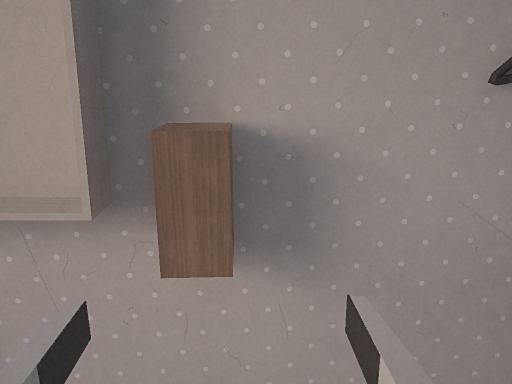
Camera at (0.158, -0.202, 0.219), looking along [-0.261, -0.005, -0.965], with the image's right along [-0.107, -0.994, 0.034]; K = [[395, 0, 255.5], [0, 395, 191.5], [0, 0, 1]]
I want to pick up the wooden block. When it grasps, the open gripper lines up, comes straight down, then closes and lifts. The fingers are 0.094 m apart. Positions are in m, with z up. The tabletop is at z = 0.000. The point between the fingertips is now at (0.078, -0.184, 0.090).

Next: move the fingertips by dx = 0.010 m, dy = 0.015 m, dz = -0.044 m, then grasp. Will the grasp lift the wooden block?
No.

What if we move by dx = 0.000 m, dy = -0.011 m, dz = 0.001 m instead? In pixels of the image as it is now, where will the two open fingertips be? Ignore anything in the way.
(118, 318) and (376, 311)

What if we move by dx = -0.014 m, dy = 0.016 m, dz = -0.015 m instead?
(72, 333) and (300, 326)

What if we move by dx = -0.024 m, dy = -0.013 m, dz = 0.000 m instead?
(135, 370) and (381, 362)

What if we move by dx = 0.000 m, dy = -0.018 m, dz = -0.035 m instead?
(157, 271) and (365, 266)
